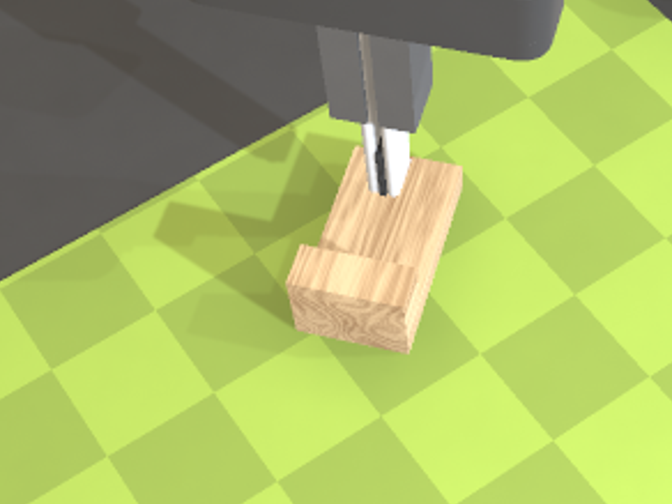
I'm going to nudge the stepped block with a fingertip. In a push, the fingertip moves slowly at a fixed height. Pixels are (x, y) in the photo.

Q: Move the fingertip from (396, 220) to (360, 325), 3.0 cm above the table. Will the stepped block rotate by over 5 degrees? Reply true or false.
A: true
